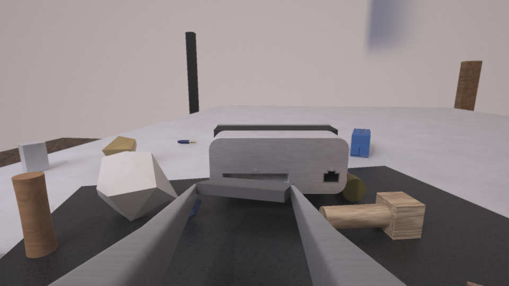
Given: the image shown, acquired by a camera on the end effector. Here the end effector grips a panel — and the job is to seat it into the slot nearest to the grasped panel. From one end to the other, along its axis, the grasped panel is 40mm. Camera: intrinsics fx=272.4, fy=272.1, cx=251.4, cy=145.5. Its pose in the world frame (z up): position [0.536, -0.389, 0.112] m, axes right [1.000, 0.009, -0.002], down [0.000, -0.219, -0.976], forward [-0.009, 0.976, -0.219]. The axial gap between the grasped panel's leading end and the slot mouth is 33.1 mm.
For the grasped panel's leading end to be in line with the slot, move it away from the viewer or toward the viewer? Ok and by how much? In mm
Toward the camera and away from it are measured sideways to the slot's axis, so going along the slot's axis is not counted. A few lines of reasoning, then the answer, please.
Leading end at (255, 184), slot at (255, 177)
Gap along the axis ≈ 33.1 mm
Pushed straight in, it lands at (255, 170)
Its miss has a component of 7.4 px toward the viewer
Scale that way ≈ 1.12 px/mm
Offset = 7.4 / 1.12 = 6.6 mm
Answer: 6.6 mm away

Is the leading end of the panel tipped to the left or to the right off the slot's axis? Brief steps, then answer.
Leading end at (255, 184)
30 mm back along its center line: (242, 190)
If it were straight, that would be at (255, 201)
The difference has a component of 12.9 px to the left
At about 1.62 px/mm, that's 12.9 / 1.62 = 8.0 mm
Its back end leans asin(8.0 / 30) = 15° that way, so its leading end points to the right
Answer: right

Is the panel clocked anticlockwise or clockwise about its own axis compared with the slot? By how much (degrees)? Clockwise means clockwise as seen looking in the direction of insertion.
1° clockwise

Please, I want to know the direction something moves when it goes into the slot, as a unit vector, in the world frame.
[0.00, 1.00, 0.00]

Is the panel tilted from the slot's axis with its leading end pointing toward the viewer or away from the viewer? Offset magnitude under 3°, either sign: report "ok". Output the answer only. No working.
away

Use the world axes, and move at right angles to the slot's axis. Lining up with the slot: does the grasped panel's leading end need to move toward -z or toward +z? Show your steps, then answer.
Move to the right ≈ 0.0 mm, along [1.00, 0.00, 0.01]
Move away from the viewer ≈ 6.6 mm, along [0.01, 0.00, -1.00]
z: 0.0 × 0.01 + 6.6 × -1.0 = -6.6 mm
Answer: -z

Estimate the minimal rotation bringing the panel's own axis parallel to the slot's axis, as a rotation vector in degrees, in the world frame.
[13, 0, 16]
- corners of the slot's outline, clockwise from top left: (222, 173), (288, 173), (288, 182), (222, 181)
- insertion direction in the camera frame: [0.01, -0.22, 0.98]
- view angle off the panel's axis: 17°
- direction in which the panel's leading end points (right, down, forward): [0.28, 0.02, 0.96]
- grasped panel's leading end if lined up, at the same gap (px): (255, 192)
